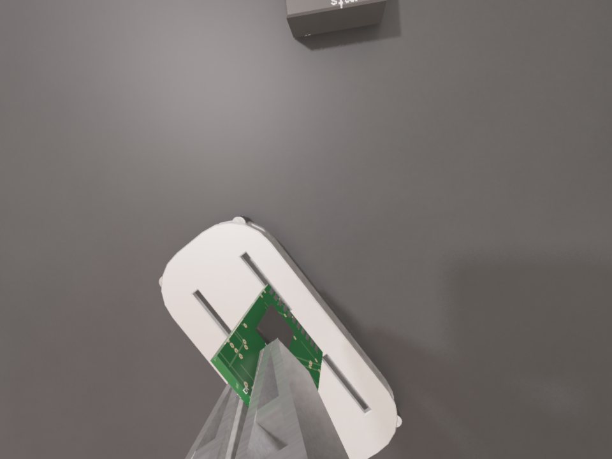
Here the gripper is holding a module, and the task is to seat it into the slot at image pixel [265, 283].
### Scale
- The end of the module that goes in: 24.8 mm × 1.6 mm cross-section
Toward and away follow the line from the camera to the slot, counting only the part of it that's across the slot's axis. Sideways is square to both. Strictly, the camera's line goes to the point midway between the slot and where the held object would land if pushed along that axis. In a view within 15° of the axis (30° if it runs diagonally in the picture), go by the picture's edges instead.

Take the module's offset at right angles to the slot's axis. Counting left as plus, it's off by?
-13 mm
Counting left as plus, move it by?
13 mm
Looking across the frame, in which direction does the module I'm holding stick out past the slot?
To the right.
